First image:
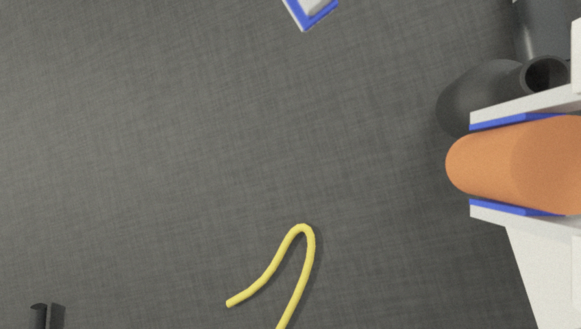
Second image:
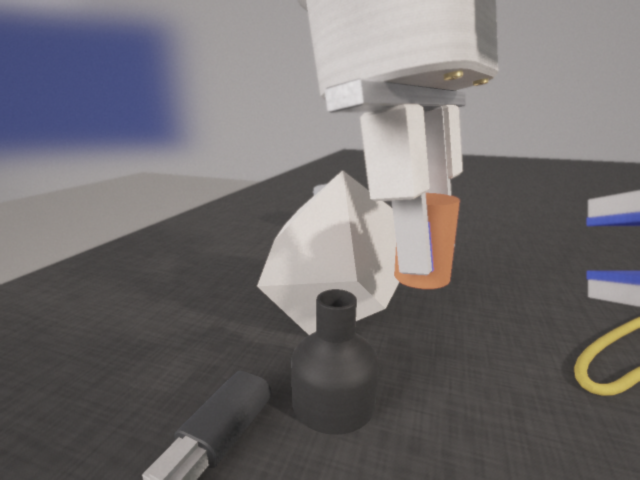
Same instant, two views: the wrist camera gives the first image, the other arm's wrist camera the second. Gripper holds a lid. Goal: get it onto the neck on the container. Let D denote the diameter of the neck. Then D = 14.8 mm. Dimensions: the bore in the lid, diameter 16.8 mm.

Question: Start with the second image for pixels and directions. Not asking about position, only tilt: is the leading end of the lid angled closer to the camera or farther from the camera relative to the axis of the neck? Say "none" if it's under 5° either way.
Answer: none
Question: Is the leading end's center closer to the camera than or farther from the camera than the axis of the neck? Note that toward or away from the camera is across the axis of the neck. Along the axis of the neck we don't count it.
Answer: farther
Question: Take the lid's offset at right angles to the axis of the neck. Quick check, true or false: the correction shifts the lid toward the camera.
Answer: True
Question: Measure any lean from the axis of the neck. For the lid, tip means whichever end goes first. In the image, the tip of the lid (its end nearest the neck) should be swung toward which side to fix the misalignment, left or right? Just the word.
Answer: left
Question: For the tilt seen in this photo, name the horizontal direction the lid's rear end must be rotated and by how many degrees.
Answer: Right, 1.5°
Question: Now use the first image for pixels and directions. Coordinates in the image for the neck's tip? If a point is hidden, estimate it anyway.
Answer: [546, 76]
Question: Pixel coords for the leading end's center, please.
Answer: [479, 164]
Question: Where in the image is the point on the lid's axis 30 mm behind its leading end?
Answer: [561, 165]
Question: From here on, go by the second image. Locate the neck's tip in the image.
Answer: [336, 298]
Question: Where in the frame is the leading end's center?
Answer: [421, 277]
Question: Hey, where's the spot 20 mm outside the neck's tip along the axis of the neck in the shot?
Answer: [338, 247]
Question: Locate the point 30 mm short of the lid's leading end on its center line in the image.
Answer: [428, 201]
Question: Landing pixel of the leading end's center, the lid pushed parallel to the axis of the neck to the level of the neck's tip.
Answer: [420, 283]
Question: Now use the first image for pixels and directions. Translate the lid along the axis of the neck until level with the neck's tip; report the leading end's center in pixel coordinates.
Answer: [474, 164]
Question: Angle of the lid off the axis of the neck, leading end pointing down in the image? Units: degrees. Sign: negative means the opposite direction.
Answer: -1.0
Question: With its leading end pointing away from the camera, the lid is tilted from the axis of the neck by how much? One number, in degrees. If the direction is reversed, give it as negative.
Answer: -1.7
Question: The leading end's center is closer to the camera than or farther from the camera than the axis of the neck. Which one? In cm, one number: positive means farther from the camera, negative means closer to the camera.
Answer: -2.76
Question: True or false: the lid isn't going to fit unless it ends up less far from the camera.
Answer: False
